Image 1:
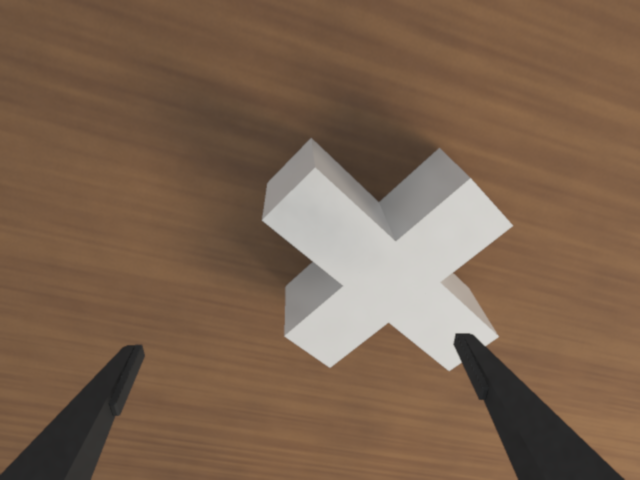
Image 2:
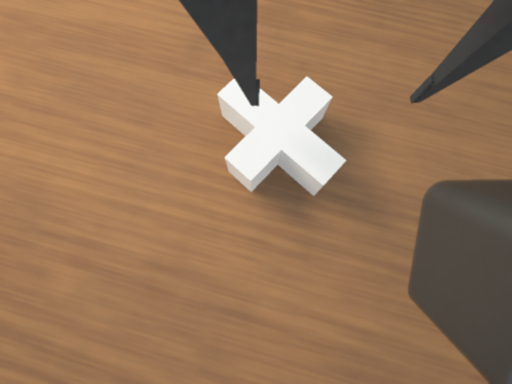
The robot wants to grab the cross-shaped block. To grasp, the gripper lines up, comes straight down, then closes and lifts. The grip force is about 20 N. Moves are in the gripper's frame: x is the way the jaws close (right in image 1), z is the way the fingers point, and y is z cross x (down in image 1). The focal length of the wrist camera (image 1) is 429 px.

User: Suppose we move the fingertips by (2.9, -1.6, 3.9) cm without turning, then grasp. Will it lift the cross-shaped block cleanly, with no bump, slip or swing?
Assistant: Yes

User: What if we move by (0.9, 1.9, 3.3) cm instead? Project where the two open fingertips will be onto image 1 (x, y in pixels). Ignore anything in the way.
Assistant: (209, 323) and (441, 315)

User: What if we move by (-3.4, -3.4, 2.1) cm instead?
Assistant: (11, 200) and (323, 194)

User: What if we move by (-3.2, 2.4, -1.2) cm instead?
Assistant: (27, 454) and (340, 439)

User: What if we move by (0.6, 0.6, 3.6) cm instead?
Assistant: (197, 288) and (434, 281)

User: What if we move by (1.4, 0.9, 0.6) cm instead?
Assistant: (205, 354) and (487, 344)

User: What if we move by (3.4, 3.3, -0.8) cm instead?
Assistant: (276, 450) and (555, 436)
